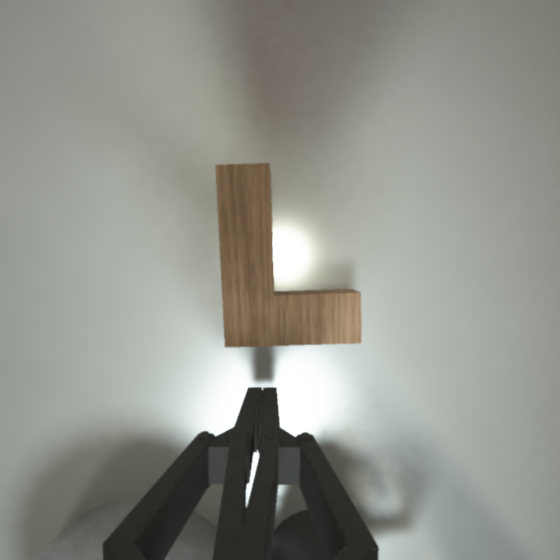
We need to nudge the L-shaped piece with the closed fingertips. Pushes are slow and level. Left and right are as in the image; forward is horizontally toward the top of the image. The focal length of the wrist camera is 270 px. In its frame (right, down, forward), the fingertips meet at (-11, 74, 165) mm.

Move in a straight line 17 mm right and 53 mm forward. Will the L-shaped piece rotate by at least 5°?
Yes.

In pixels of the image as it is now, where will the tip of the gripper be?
(290, 315)
